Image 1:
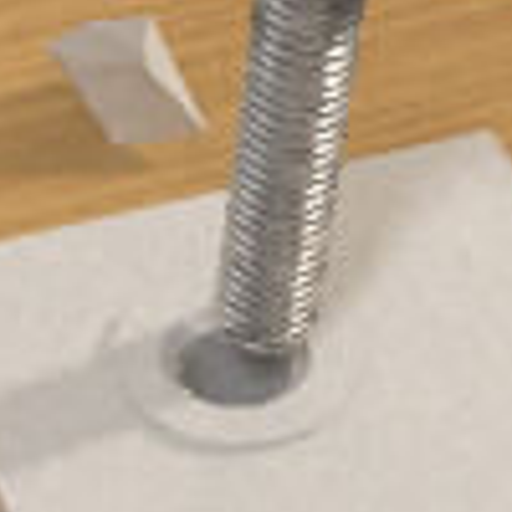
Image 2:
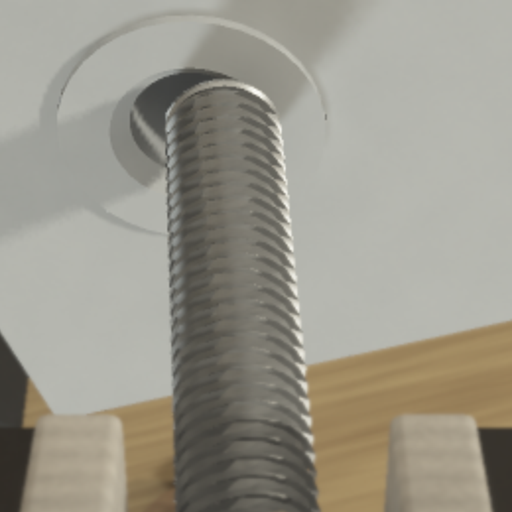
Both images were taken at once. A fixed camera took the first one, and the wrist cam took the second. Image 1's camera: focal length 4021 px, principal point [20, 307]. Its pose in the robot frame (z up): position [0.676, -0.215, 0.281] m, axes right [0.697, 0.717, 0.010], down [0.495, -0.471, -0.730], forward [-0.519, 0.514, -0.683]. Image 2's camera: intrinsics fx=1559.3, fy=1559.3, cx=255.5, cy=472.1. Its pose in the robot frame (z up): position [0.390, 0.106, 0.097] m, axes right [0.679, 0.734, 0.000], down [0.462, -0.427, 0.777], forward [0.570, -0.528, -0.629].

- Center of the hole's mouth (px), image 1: [235, 355]
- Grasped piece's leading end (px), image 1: [263, 318]
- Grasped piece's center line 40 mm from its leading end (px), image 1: [303, 43]
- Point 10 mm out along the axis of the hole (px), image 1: [239, 289]
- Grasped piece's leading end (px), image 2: [222, 124]
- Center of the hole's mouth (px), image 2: [191, 136]
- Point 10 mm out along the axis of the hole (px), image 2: [189, 200]
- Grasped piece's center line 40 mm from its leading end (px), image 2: [241, 425]
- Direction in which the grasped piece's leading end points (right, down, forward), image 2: [-0.05, -0.78, 0.63]
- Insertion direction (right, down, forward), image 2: [0.00, -0.78, 0.63]
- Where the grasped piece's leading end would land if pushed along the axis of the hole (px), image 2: [223, 109]
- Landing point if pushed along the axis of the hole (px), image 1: [262, 333]

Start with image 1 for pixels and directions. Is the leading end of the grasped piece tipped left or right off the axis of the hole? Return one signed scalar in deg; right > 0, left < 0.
-3

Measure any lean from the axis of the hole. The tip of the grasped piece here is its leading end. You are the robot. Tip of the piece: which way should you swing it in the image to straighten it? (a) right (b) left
a

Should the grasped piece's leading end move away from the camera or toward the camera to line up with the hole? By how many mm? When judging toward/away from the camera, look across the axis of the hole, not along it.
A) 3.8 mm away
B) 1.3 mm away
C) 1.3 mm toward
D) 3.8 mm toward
D

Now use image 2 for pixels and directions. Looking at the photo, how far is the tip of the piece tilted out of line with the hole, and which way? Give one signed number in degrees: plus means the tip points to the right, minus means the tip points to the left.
-3°

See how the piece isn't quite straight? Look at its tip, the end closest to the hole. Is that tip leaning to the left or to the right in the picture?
Left
